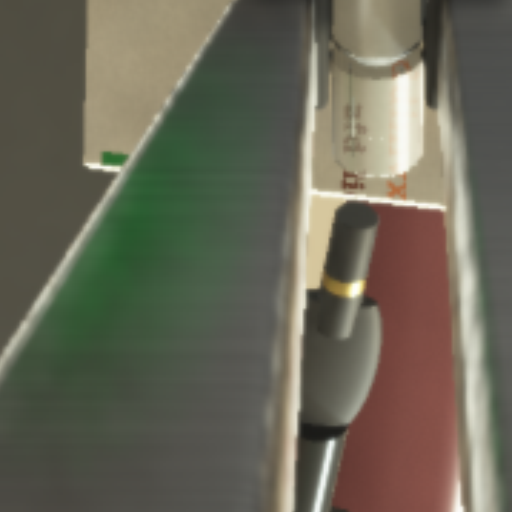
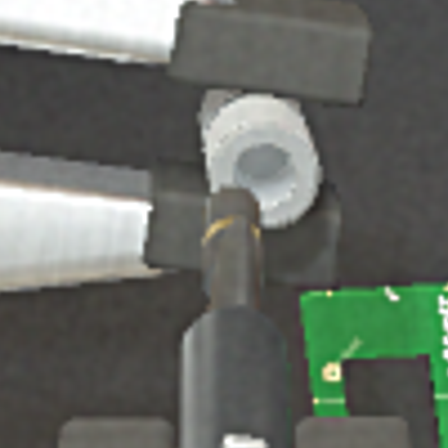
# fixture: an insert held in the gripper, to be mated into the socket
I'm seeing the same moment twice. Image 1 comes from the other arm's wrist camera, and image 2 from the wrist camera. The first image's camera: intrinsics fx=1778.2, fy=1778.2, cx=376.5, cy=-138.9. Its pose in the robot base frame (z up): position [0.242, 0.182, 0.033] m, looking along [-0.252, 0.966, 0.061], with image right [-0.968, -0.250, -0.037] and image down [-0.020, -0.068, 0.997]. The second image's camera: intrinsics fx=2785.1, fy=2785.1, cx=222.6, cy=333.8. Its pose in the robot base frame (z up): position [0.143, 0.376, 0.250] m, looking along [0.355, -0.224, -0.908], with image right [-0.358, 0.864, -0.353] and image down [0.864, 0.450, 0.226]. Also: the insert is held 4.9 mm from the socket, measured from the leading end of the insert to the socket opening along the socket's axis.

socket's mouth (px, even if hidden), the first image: [376, 153]
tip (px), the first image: [357, 215]
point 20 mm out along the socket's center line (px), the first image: [376, 332]
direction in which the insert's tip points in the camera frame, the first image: [0.18, -0.89, -0.43]
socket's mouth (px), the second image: [264, 176]
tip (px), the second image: [232, 210]
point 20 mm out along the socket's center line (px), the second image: [281, 241]
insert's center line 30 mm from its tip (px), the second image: [234, 405]
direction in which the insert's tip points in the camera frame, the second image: [0.00, -0.42, 0.91]
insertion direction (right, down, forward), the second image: [-0.04, -0.26, 0.96]
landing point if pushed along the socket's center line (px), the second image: [229, 195]
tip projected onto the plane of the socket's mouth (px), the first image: [356, 168]

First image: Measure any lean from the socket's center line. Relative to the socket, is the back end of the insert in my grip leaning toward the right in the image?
No

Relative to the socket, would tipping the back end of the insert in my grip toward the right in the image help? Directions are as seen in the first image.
Yes

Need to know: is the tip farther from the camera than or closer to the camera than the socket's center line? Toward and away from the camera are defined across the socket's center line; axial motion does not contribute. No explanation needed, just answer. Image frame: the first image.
closer

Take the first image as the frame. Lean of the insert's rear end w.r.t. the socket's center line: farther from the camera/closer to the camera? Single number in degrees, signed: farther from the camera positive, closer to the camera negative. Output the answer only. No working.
-1

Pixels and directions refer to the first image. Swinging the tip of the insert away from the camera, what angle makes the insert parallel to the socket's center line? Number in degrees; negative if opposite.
-1

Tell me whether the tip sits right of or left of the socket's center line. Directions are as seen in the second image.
left
